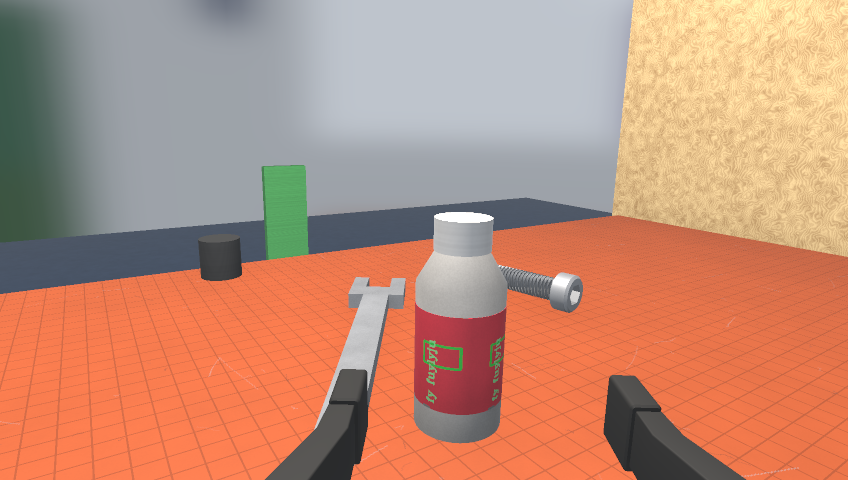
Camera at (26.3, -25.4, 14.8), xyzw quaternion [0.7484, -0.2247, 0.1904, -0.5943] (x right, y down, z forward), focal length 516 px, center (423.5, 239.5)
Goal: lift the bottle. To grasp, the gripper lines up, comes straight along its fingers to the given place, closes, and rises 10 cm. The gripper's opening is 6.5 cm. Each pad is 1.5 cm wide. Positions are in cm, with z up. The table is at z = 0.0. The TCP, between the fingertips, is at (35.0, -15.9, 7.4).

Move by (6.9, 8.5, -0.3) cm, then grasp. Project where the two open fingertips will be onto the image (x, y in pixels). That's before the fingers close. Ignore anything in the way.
(410, 286) and (545, 288)

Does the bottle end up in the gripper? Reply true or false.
true

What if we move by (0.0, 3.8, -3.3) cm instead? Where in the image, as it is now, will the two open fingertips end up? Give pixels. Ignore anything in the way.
(316, 436) and (504, 440)

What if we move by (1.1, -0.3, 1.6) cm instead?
(408, 339) and (646, 344)

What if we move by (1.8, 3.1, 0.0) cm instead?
(371, 344) and (561, 348)
